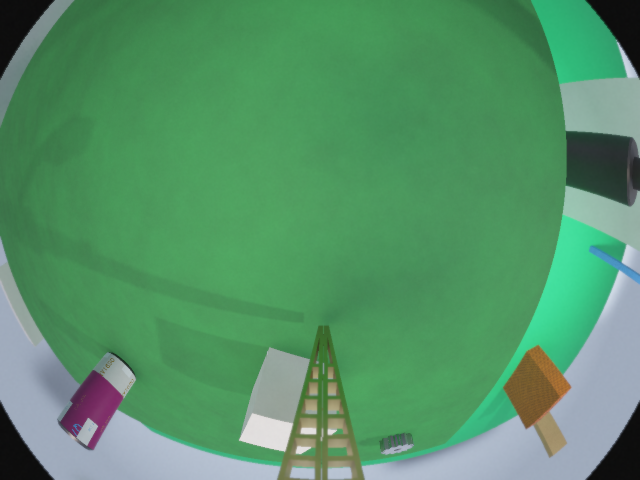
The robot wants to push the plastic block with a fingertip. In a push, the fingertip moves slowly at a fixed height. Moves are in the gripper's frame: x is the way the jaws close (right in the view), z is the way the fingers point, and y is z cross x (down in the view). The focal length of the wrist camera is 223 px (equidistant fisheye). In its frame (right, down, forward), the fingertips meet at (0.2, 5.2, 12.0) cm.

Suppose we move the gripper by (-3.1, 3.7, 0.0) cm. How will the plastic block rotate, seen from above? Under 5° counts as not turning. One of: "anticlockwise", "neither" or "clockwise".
anticlockwise

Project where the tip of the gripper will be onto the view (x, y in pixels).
(278, 366)

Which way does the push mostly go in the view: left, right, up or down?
left
